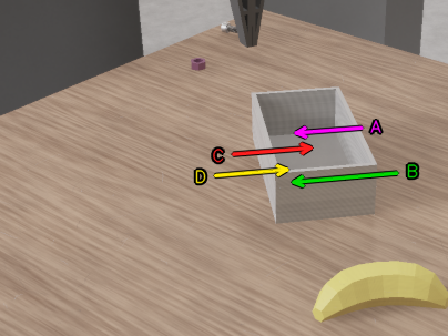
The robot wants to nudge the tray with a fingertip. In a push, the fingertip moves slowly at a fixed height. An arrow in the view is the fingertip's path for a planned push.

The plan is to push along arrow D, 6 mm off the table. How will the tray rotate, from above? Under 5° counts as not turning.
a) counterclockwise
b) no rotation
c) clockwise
b
